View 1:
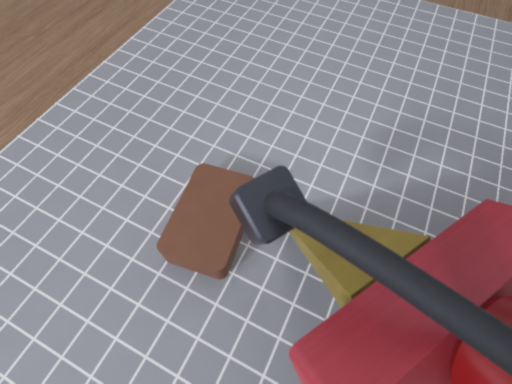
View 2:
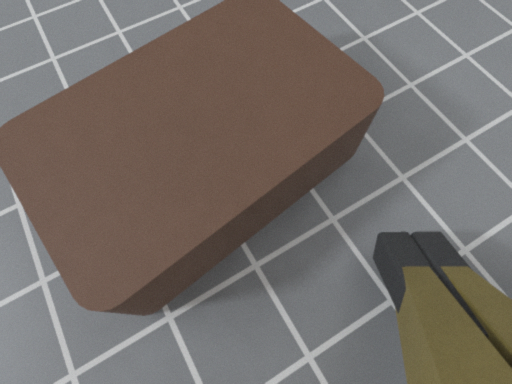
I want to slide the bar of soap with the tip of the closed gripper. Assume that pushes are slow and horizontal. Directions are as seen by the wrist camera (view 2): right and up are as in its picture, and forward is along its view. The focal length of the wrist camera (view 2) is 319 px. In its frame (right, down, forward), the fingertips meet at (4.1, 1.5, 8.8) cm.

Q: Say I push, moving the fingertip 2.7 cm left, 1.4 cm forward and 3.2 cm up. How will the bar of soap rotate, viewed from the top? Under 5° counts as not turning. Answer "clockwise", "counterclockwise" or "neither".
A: counterclockwise
